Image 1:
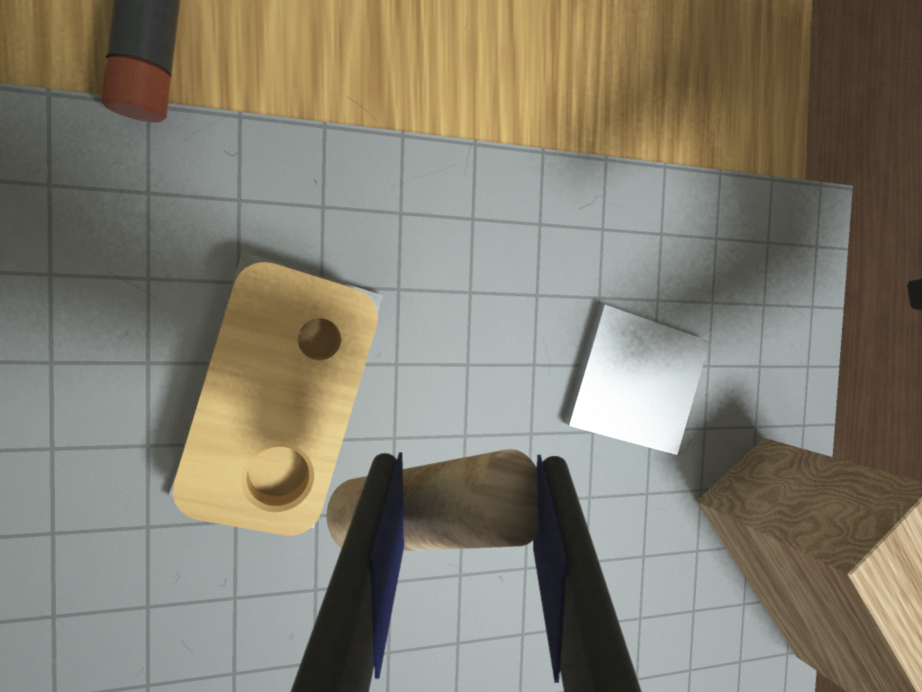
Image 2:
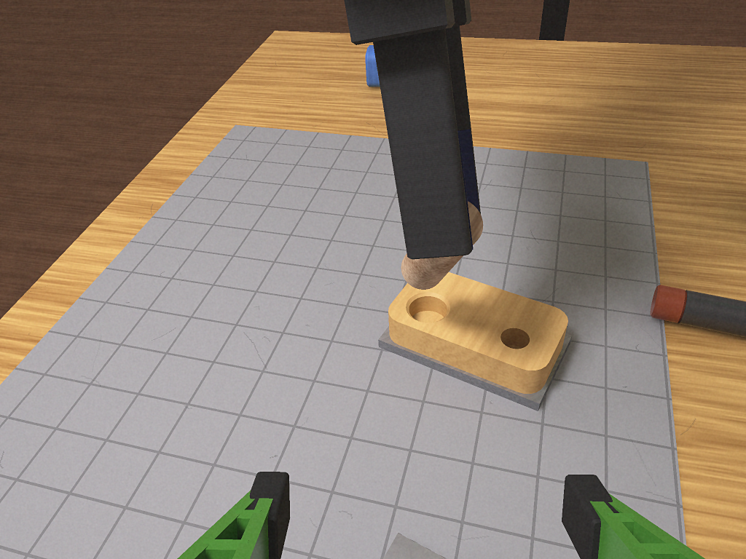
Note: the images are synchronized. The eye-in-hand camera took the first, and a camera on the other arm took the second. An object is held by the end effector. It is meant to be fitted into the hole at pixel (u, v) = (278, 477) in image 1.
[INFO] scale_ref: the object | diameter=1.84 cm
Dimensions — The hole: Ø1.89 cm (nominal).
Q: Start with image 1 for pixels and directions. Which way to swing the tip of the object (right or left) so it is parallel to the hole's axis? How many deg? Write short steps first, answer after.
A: Tip at [357, 514]
50 mm back along its center line: [501, 498]
If it were straight, that would be at [393, 612]
The difference has a component of 134.1 px right
At about 5.27 px/mm, that's 134.1 / 5.27 = 25.4 mm
Its tail end leans asin(25.4 / 50) = 31° that way, so its tip points left
So: 31° right
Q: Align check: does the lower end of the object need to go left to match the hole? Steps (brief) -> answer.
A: Tip at [357, 514], hole at [278, 477]
Gap along the axis ≈ 41.2 mm
Pushed straight in, it lands at [341, 471]
Its miss has a component of 63.9 px right
Scale that way ≈ 3.29 px/mm
Offset = 63.9 / 3.29 = 19.4 mm
So: Yes
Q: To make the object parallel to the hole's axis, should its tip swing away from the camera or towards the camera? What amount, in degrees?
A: 16° towards
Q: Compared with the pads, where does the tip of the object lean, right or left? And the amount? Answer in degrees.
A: 44° left
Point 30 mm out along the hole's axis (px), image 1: [277, 509]
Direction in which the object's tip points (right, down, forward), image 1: [-0.69, 0.26, 0.68]
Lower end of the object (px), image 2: [422, 268]
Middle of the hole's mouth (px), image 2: [428, 307]
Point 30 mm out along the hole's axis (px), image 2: [428, 260]
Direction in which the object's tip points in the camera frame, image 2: [-0.15, 0.28, 0.95]
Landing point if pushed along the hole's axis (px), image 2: [422, 335]
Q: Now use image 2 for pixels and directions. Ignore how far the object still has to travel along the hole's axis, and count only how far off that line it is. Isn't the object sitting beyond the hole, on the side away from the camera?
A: No
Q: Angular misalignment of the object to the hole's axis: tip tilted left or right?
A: Left
